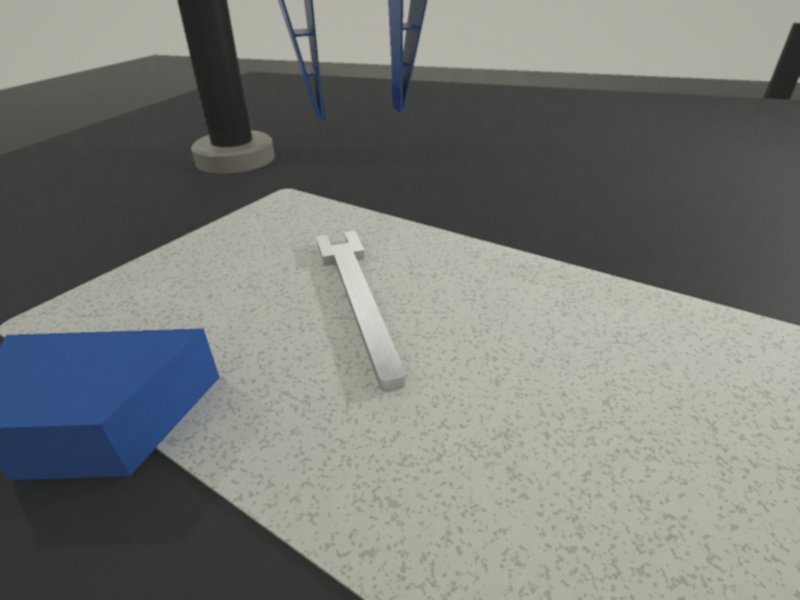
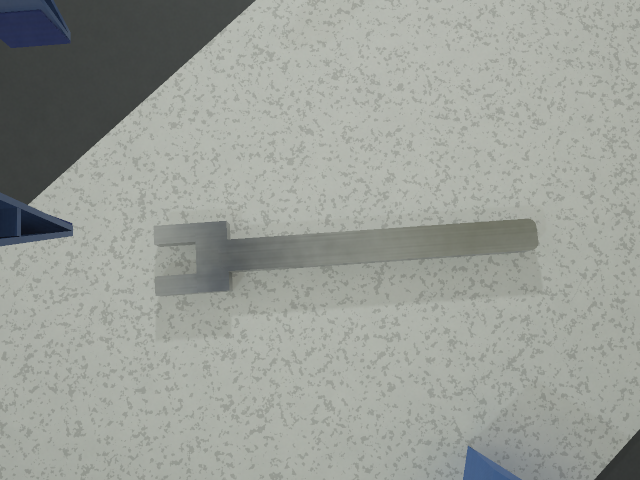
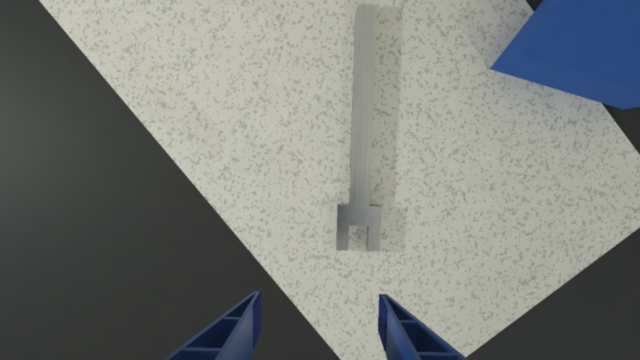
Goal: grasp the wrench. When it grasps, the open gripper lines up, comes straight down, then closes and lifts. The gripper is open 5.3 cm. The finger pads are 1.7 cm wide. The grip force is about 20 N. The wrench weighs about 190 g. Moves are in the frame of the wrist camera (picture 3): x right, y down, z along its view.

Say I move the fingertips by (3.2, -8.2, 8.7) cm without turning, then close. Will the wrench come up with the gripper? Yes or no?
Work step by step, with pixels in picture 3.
Open fingertips: (327, 147) and (401, 149)
Their height above the table: 0.5 cm
Way in: clear.
The fingers overlap it by 0.3 cm from their tips.
Width at the pads: 1.3 cm
Once gripped, the pads press on it head-on.
Weight: about 190 g
Center of mass: (361, 142), 0.4 cm horizontally from the middle of where it's gripped
The pads can hold that.
Answer: Yes

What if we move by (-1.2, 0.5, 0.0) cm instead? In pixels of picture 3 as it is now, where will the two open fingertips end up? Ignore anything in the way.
(234, 320) and (351, 322)

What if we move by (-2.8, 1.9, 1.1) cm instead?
(207, 339) and (315, 341)

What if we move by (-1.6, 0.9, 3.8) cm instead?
(244, 298) and (337, 300)

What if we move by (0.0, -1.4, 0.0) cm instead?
(260, 278) and (377, 280)
